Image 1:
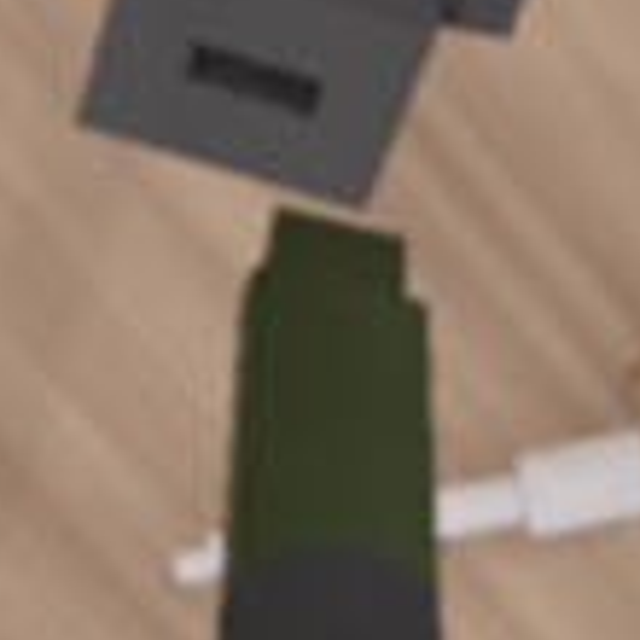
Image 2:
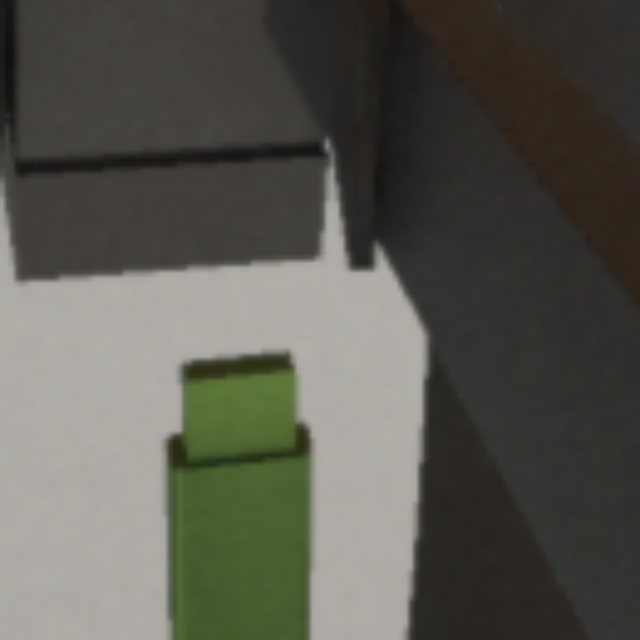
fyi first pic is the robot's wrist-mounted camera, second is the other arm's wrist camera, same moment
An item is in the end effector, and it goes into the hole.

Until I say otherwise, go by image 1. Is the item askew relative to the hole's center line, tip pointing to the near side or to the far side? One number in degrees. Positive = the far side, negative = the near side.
0
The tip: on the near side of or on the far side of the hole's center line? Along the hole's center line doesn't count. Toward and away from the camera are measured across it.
far side
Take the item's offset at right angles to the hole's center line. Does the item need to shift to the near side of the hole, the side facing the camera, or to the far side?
near
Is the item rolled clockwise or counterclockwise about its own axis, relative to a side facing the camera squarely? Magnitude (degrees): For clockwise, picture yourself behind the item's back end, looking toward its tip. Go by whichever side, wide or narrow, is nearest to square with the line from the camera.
clockwise, 16°
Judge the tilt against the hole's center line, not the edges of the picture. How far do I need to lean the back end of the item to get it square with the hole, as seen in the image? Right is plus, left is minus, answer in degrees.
-3°
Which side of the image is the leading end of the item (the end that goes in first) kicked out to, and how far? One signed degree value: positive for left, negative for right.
3°
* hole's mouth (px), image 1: x=252, y=82
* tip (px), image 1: x=335, y=235
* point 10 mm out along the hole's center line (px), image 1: x=241, y=150
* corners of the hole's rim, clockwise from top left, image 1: x=194, y=42, x=323, y=83, x=309, y=120, x=181, y=80
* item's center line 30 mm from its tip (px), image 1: x=331, y=512
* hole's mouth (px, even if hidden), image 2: x=155, y=208
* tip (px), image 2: x=238, y=366
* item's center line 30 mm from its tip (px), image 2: x=239, y=619
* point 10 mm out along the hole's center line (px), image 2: x=152, y=305
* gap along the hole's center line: 17.3 mm
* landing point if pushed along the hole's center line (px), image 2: x=248, y=202
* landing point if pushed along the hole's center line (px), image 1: x=347, y=110
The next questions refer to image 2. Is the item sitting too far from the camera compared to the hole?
Yes
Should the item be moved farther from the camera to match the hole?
No
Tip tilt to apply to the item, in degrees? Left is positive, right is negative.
-3°
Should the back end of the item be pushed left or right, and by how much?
Left, 3°
